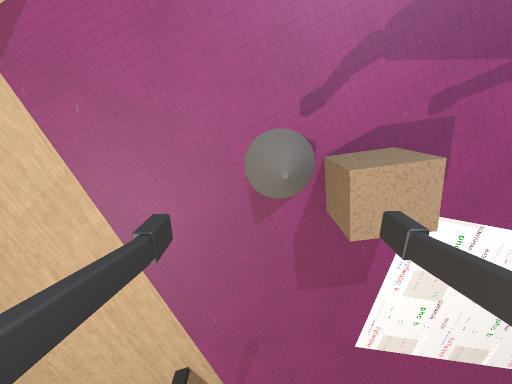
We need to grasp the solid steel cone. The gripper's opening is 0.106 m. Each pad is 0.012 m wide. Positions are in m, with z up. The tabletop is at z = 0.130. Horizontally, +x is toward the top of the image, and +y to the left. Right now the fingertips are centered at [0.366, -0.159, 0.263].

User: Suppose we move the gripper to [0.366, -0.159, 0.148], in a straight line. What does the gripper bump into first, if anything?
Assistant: The box
